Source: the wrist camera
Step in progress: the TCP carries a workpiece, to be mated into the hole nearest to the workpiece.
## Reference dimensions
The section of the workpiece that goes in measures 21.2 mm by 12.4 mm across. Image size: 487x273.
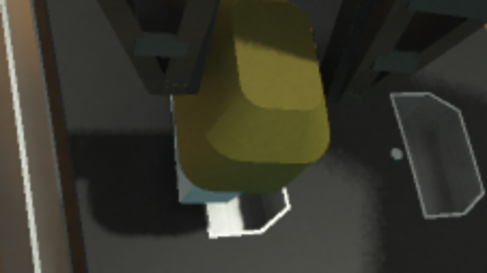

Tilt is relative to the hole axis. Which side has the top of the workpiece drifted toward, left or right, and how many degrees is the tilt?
Right, 2°
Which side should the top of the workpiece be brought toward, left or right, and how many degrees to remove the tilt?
Left, 2°
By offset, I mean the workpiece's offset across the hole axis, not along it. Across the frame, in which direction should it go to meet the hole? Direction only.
right
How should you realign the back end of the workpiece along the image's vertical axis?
Tilt it up
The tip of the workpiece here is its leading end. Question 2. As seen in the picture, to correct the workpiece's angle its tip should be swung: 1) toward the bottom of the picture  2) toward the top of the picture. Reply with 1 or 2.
1
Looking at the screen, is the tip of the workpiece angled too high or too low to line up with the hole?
Too high
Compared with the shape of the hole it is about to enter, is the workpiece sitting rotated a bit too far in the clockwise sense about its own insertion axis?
Yes
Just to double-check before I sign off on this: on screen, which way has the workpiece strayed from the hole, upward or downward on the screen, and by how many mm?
Upward, 3.4 mm
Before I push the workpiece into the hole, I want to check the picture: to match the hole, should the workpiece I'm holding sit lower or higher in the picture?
lower
